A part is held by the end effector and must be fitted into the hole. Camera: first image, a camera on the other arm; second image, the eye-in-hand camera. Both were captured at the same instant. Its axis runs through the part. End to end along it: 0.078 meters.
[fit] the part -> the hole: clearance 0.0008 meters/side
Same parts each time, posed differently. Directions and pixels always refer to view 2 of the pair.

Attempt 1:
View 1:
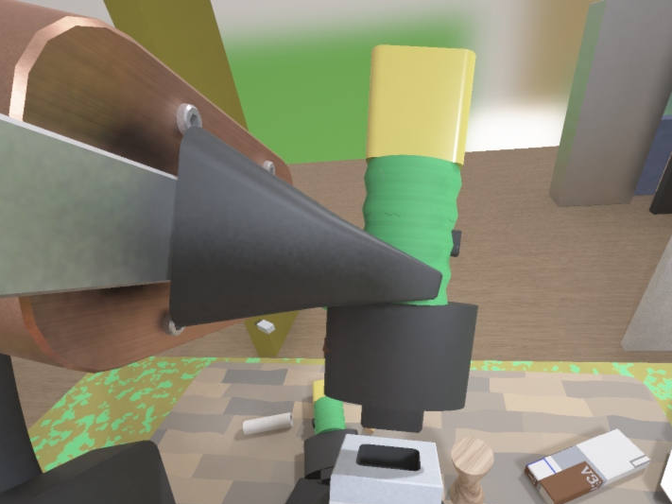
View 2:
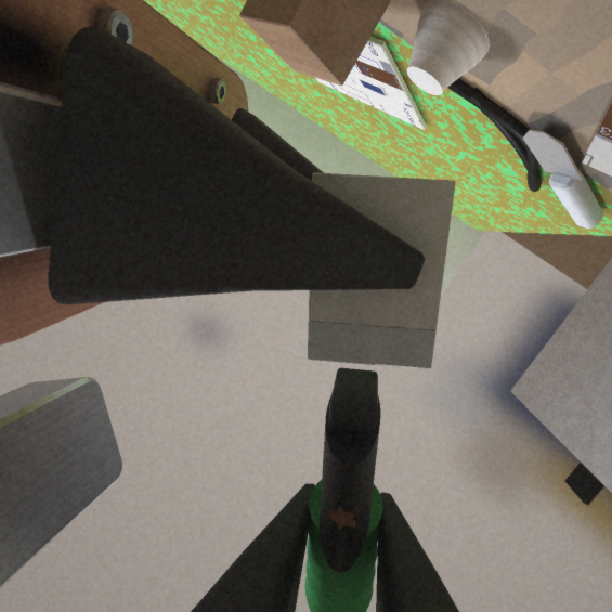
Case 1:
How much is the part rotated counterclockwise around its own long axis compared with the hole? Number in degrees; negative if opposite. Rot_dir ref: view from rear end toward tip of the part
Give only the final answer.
0.0
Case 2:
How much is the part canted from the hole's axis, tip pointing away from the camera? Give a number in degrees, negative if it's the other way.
0.0
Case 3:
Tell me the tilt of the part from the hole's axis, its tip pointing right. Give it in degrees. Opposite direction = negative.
0.8
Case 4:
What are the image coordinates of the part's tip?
(356, 384)
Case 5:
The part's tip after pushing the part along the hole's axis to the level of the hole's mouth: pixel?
(359, 336)

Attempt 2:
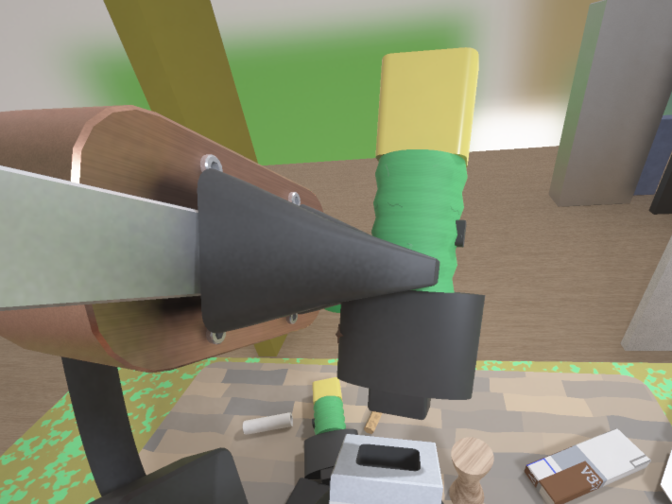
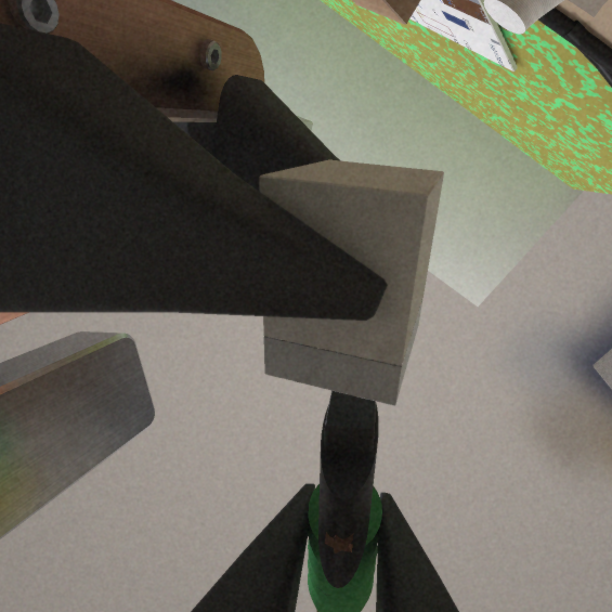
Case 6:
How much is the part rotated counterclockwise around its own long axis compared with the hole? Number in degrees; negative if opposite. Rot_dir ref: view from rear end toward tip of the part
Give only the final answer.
-11.7
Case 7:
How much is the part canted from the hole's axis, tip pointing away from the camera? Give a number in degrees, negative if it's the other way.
0.3
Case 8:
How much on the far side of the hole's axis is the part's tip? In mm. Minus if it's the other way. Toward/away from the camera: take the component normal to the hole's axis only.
1.4
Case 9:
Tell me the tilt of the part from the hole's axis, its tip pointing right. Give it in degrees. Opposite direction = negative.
-1.2
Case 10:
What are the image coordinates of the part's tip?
(352, 402)
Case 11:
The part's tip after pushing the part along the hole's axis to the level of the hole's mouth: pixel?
(357, 344)

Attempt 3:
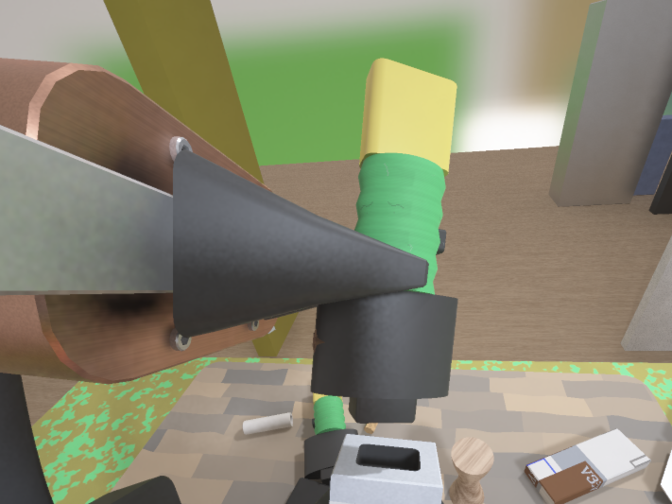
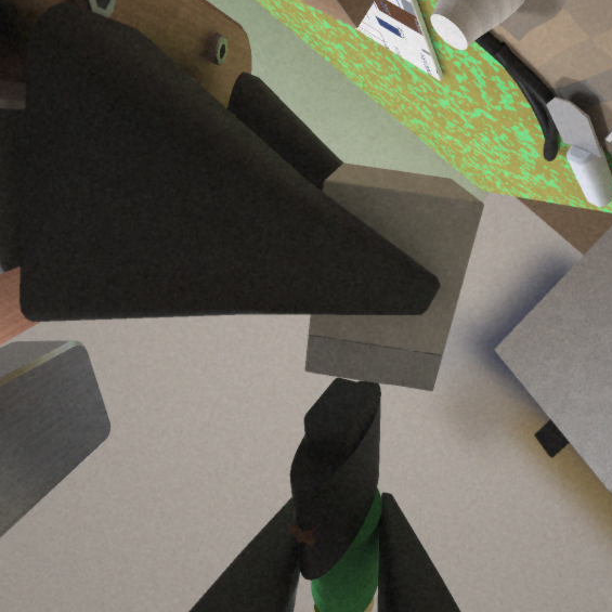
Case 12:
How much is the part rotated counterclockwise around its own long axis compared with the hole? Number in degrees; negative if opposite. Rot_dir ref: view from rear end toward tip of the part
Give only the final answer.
20.1
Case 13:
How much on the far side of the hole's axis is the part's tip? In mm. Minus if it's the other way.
-2.9
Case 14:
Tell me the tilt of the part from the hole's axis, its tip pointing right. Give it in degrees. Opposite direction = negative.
-8.4
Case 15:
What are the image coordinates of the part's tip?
(340, 400)
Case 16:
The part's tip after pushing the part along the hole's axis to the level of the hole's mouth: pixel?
(349, 346)
